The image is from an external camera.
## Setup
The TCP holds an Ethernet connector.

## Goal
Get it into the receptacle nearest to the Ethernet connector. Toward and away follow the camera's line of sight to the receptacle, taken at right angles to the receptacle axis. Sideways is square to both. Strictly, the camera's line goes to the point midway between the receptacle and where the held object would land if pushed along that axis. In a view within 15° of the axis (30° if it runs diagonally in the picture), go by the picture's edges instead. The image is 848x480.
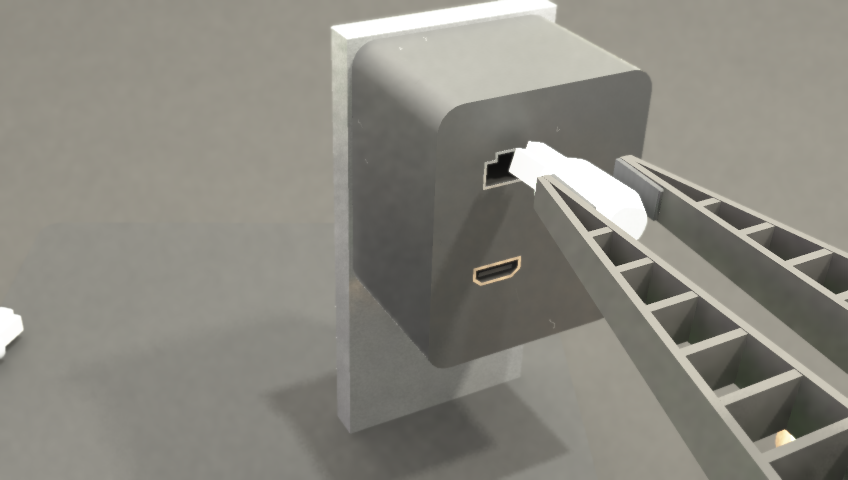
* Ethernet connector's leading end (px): [528, 161]
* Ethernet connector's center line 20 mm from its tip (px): [574, 191]
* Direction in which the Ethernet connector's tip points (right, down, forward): [-0.50, -0.44, 0.75]
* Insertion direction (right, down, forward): [-0.48, -0.46, 0.74]
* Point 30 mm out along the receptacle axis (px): [569, 221]
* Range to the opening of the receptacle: 28.7 cm
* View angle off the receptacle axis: 43 degrees
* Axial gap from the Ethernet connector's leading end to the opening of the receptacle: 5.4 mm
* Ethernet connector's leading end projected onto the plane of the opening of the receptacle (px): [517, 153]

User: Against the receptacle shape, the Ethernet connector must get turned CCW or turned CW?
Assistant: CCW

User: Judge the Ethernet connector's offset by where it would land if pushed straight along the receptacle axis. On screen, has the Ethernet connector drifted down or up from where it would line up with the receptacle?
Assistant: Up

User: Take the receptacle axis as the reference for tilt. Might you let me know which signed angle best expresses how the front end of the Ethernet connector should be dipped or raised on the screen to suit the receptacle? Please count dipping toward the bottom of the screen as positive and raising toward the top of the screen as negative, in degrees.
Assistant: -2°

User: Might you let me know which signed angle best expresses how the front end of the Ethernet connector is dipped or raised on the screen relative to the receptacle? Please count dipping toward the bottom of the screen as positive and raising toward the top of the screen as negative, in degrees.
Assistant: +2°
